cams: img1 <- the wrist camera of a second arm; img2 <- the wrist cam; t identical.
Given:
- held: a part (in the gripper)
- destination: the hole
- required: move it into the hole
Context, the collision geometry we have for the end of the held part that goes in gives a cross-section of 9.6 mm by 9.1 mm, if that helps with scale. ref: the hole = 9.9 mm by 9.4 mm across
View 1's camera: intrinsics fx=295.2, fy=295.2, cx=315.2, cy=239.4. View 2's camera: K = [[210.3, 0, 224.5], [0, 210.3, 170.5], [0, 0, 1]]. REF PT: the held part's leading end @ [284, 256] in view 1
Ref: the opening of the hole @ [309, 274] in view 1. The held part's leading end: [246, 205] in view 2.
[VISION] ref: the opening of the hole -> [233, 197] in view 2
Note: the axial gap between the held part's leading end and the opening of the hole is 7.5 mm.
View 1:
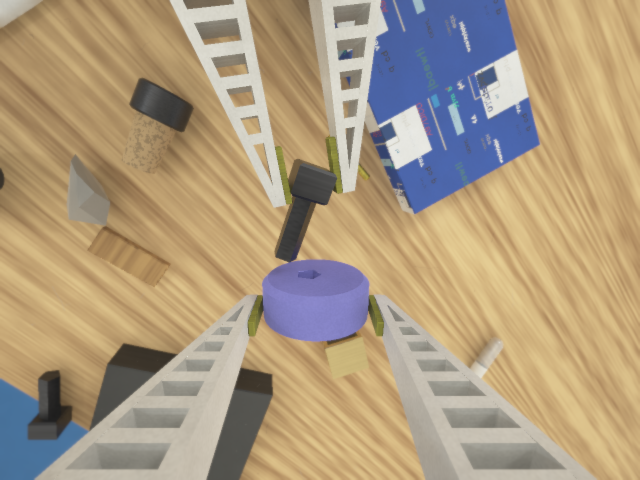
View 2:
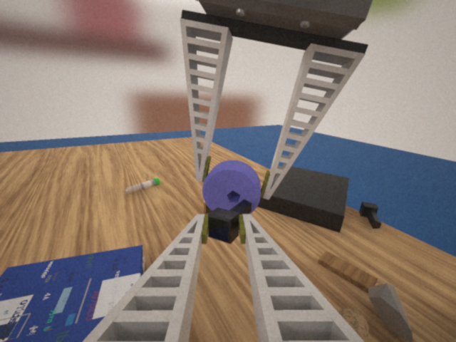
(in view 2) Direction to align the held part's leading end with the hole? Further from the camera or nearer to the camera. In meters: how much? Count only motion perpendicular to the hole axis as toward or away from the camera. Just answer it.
nearer, 0.0004 m

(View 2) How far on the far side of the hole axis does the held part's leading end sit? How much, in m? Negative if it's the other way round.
0.0004

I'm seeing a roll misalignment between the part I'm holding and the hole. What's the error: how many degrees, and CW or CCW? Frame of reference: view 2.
13° CCW

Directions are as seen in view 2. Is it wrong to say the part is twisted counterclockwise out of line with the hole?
No

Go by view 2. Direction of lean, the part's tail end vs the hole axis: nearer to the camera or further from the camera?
nearer

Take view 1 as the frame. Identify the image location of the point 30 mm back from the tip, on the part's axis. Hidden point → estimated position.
[309, 185]

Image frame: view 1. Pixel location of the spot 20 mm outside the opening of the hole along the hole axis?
[308, 226]

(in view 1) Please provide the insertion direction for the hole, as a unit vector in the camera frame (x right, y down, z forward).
[0.00, 0.96, 0.27]

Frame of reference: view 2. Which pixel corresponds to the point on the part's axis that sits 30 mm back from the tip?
[225, 223]

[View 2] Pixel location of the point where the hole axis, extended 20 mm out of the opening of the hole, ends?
[229, 211]

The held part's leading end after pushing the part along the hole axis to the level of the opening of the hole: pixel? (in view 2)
[246, 200]

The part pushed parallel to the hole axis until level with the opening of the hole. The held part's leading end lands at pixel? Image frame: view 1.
[284, 273]

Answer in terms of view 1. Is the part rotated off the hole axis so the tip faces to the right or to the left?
left

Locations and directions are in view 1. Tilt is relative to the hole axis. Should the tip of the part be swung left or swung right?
It should be swung right.
